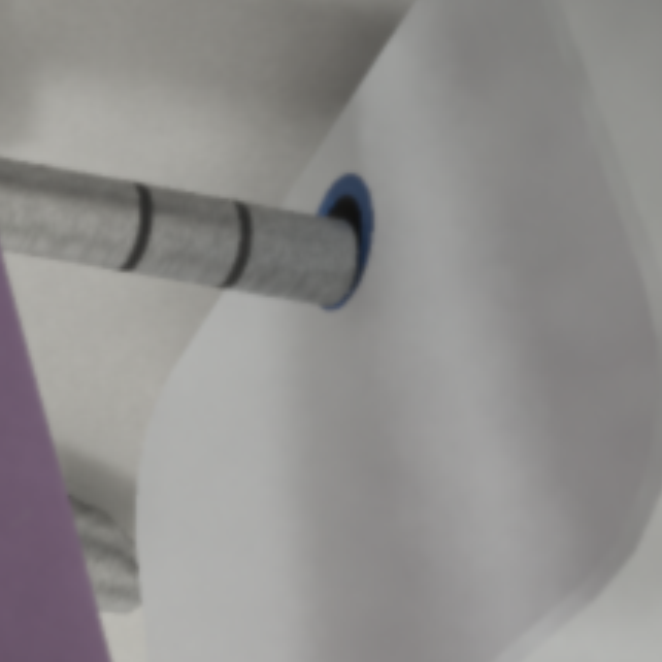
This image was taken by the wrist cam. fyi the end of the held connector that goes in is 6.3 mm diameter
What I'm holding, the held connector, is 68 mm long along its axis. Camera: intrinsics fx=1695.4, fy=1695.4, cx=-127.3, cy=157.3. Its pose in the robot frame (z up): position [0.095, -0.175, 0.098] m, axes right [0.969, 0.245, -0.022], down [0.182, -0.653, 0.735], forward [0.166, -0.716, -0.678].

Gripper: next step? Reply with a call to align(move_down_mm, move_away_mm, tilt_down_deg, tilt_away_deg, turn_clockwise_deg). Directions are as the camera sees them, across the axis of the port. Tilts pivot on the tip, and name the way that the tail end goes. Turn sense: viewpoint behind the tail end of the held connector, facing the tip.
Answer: align(-1.6, 2.1, 0, 4, 0)
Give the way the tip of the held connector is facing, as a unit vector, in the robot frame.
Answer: [1.00, -0.05, -0.05]
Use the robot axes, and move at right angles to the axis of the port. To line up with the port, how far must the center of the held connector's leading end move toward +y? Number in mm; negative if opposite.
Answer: -0.5
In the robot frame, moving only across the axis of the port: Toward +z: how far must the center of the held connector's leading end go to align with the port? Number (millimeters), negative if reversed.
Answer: -2.6
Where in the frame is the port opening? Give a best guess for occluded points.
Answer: [339, 241]
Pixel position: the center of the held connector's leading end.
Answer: [344, 265]
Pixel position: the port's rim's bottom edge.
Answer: [330, 289]
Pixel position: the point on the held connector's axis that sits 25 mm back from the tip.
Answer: [19, 207]
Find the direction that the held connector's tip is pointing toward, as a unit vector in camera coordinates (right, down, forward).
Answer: [0.96, 0.17, 0.23]
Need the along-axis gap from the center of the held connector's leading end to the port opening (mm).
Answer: 0.3 mm
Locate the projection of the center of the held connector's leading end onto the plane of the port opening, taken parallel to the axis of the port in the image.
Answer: [348, 265]
